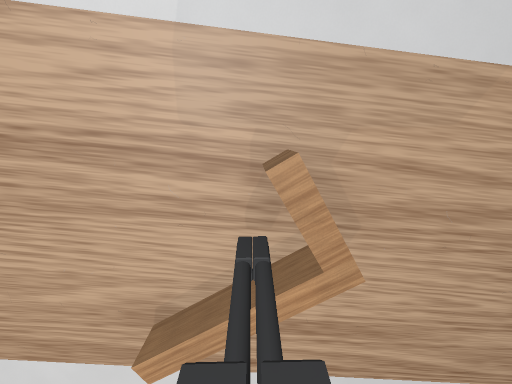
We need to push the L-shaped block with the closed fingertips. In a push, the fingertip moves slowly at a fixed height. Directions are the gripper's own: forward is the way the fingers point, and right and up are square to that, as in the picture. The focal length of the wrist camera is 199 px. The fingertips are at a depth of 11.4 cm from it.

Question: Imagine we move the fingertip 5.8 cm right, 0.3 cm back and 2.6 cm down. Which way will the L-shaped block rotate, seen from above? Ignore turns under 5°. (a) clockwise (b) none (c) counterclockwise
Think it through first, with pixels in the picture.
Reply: The push goes from [252, 246] to [346, 283].
In the picture, it goes mostly right.
The center of mass is at [259, 279].
The push's line passes above the center of mass.
Pushing right, above the center of mass, turns it clockwise.
Answer: a

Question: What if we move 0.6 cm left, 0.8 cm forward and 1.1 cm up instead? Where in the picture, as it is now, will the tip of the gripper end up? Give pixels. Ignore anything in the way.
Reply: [242, 223]

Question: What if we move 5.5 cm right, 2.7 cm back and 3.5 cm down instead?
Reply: [359, 333]
